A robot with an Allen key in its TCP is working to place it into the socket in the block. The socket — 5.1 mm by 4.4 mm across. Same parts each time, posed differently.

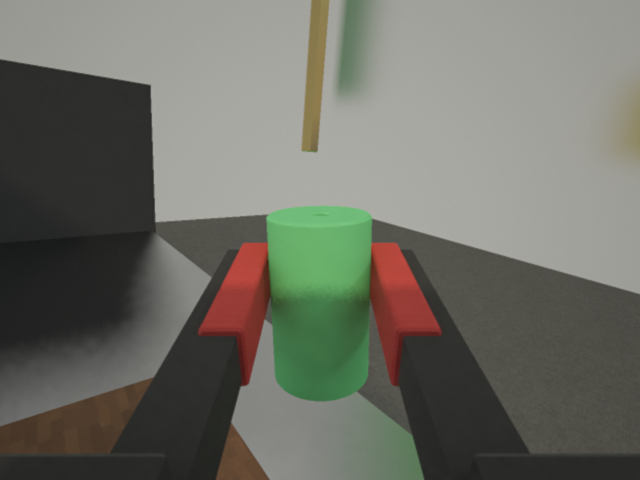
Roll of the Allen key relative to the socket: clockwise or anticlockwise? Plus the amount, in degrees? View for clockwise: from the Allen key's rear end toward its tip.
Anticlockwise, 3°

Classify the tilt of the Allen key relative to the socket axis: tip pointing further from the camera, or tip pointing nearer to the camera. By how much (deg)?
Nearer, 1°

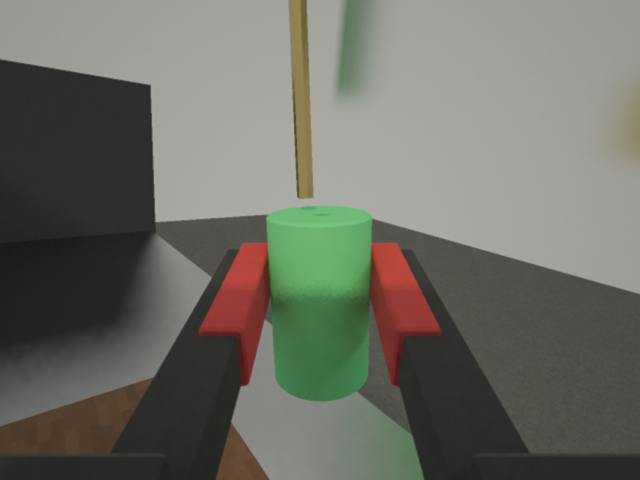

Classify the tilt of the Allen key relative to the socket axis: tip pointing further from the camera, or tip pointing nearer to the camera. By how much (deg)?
Nearer, 3°

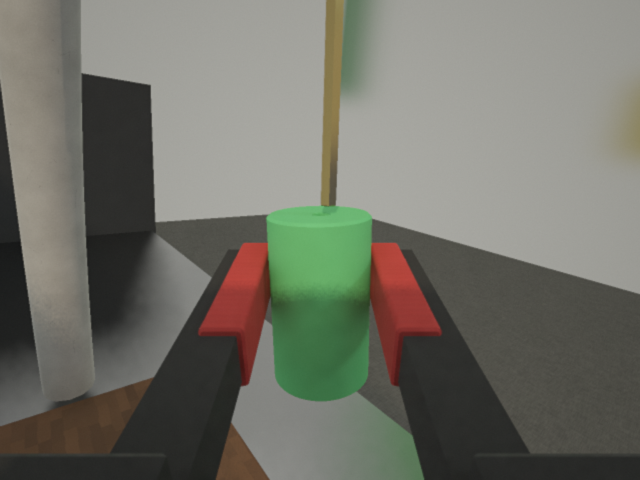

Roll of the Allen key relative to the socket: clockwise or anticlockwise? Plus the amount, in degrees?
Clockwise, 2°

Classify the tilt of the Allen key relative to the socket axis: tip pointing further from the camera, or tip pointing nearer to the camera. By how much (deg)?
Further, 1°

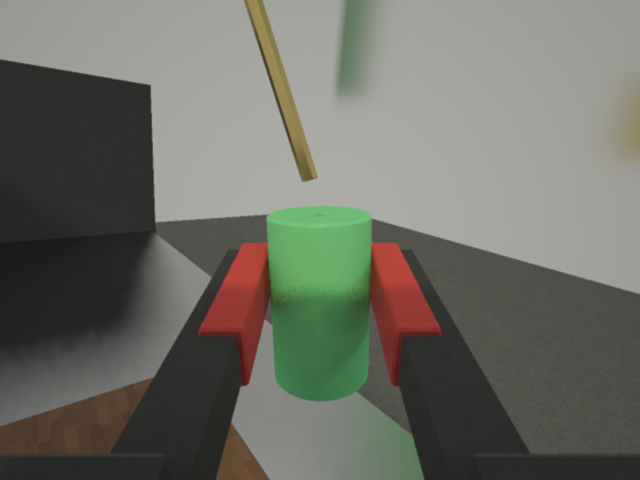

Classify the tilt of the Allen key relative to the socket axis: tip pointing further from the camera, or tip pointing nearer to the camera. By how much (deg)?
Nearer, 6°

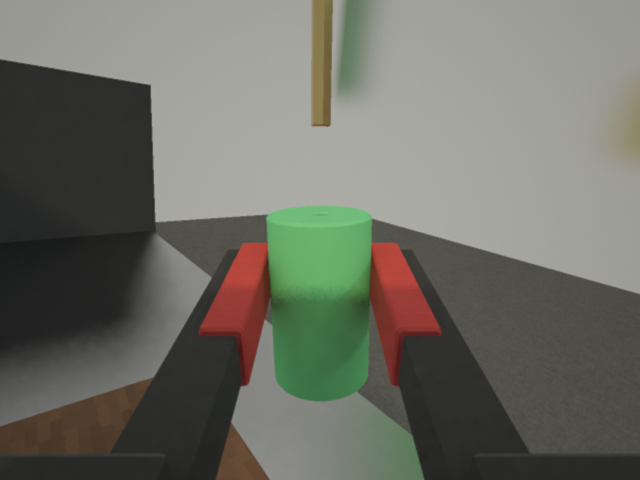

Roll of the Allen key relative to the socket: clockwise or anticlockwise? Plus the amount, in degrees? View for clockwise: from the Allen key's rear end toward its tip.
Anticlockwise, 6°

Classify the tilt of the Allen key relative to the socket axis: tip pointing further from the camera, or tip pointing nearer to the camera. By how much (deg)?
0°
